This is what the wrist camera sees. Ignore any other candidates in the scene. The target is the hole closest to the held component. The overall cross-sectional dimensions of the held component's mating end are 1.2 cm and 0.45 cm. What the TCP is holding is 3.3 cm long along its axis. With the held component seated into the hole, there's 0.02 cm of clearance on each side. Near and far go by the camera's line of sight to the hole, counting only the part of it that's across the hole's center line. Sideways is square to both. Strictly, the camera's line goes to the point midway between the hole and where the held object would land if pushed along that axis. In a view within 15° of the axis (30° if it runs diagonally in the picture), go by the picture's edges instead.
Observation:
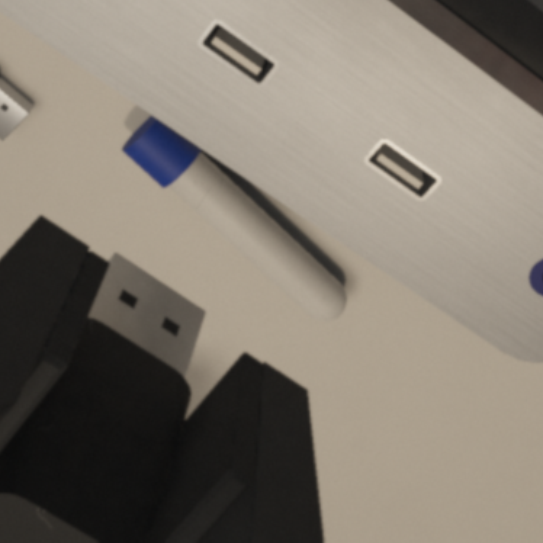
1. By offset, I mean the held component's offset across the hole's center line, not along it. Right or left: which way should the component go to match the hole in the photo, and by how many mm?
Left, 1.5 mm

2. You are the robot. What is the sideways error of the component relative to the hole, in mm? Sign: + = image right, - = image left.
+1.5 mm
